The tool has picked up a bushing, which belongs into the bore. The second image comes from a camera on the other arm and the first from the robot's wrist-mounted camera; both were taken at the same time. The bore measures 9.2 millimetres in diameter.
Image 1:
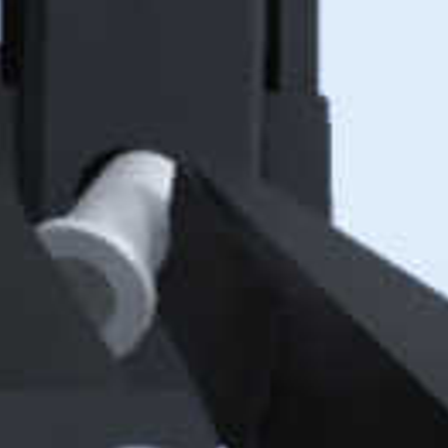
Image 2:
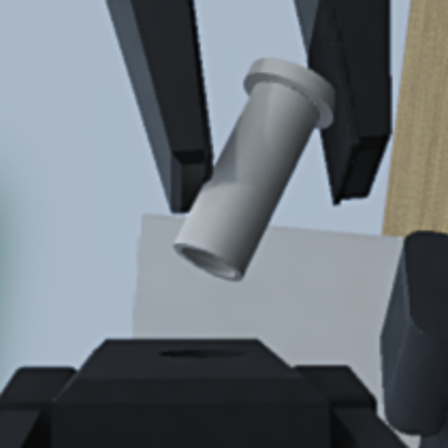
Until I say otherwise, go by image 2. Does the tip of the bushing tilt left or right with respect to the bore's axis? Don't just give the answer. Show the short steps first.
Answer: Tip at [207, 262]
20 mm back along its center line: [286, 103]
If it were straight, that would be at [207, 70]
The difference has a component of 81.2 px right
At about 9.37 px/mm, that's 81.2 / 9.37 = 8.7 mm
Its rear end leans asin(8.7 / 20) = 26° that way, so its tip points left
So: Left
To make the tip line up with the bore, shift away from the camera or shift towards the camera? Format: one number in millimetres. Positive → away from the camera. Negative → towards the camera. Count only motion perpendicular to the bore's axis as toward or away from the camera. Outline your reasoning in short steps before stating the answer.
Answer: Image 2: tip at [207, 262], bore at [202, 353]
Image 1: tip at [145, 195], bore at [125, 196]
Let g be the gap along the axis, d the offset away from image 2's camera, and s the offset to the right in image 2
s ≈ 0.6 mm
In image 2 it looks 9.2 mm out along the axis: 1.0 g + 0.09 d = 9.2
In image 1 it looks -0.9 mm across the axis (down is positive): 0.91 d + 0.41 s = -0.9
Solving: g = 9.3 mm, d = -1.3 mm
So: 1.3
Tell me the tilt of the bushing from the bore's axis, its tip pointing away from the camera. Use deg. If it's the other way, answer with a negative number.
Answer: -17
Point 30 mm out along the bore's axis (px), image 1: [225, 250]
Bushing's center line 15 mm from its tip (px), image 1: [99, 259]
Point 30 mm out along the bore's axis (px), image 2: [201, 66]
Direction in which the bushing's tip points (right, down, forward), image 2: [-0.43, 0.84, -0.33]
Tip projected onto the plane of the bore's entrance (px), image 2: [208, 354]
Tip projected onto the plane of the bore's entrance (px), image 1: [120, 182]
